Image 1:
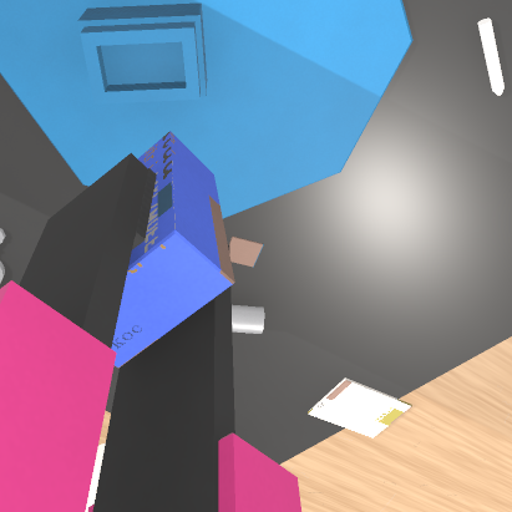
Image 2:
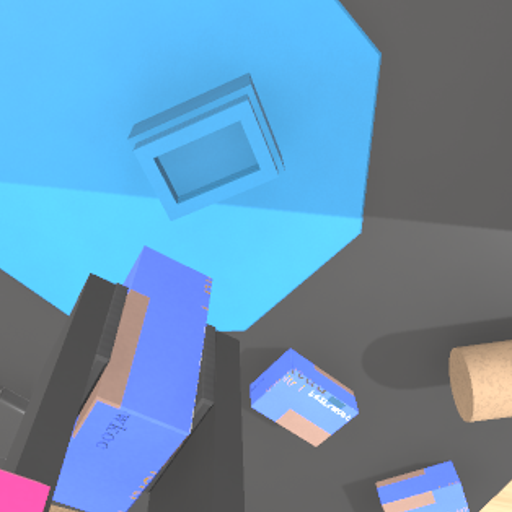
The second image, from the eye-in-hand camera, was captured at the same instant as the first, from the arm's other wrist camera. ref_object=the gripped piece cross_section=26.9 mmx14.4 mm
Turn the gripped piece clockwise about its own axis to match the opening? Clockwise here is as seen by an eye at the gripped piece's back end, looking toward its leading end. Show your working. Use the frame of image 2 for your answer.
Across its leading end, its midline runs from (117, 293) to (182, 323)
Matched to the opening, that would run from (132, 281) to (166, 333)
So it's rolled about 37° counterclockwise
Answer: Yes
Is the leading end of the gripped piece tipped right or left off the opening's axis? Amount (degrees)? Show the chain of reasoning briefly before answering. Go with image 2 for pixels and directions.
Leading end at (150, 308)
30 mm back along its center line: (121, 419)
If it were straight, that would be at (131, 407)
The difference has a component of 9.3 px left
At about 6.22 px/mm, that's 9.3 / 6.22 = 1.5 mm
Its back end leans asin(1.5 / 30) = 3° that way, so its leading end points right
Answer: 3° right
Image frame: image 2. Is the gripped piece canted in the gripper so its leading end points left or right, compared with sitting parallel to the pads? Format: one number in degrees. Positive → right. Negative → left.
1
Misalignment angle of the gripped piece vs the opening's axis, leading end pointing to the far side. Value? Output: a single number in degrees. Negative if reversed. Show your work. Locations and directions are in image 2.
If it were straight, the gripped piece would be seen about 33° from end-on
It's seen about 39° from end-on
Its back end leans 39 - 33 = 6° to the far side, so its leading end points to the near side
Answer: -6
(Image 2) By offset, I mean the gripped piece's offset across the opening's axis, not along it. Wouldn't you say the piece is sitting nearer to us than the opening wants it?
No
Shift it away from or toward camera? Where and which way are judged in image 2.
Toward
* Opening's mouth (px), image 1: (142, 67)
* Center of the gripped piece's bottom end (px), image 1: (148, 189)
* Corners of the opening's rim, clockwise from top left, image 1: (96, 45), (181, 41), (186, 88), (104, 91)
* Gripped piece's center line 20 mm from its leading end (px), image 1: (146, 238)
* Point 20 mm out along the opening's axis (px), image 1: (135, 89)
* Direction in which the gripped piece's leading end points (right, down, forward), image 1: [-0.13, -0.51, 0.85]
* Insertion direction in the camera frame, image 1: [-0.03, -0.57, 0.82]
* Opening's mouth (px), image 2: (207, 164)
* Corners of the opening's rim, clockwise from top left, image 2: (153, 158), (240, 120), (260, 169), (177, 204)
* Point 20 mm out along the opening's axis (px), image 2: (205, 188)
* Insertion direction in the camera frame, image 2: [-0.03, -0.57, 0.82]
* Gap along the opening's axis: 77.9 mm
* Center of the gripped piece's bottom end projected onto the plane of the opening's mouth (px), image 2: (176, 173)
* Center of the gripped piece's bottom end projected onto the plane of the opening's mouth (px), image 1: (172, 68)
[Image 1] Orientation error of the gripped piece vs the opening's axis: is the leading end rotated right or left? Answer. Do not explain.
Left
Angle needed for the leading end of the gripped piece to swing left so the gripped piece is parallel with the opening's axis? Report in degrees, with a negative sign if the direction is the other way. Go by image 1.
-4
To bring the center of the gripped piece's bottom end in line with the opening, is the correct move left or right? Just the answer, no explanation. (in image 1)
Left
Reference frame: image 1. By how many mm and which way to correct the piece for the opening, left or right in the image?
9.8 mm left
